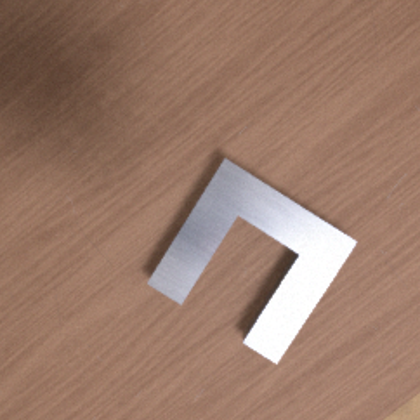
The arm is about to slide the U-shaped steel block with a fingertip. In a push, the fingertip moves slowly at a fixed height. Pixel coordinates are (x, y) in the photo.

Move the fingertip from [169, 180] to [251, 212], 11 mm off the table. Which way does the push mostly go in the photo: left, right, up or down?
right

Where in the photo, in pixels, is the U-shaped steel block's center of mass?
[256, 252]

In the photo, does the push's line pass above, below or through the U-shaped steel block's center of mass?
Above it

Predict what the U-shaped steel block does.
It slides, and turns clockwise by about 15° (seen from above).
